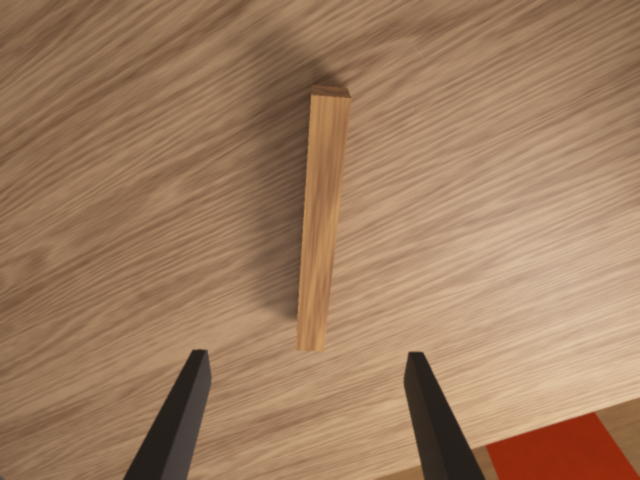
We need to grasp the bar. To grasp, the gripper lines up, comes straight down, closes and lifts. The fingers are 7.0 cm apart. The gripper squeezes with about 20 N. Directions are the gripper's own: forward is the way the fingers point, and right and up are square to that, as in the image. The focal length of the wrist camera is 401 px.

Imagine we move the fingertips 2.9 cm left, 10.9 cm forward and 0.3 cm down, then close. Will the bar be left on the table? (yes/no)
yes

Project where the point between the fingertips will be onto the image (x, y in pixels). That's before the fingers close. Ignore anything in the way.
(262, 227)

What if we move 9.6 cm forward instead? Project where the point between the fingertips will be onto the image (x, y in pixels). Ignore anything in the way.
(310, 233)

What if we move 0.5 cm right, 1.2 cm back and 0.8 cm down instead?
(322, 410)

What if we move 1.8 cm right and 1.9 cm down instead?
(356, 401)

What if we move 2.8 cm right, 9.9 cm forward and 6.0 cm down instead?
(352, 313)

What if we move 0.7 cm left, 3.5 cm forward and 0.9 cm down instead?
(292, 319)

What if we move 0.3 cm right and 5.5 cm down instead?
(314, 456)

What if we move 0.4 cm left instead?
(296, 364)

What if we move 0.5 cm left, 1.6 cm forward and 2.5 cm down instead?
(297, 377)
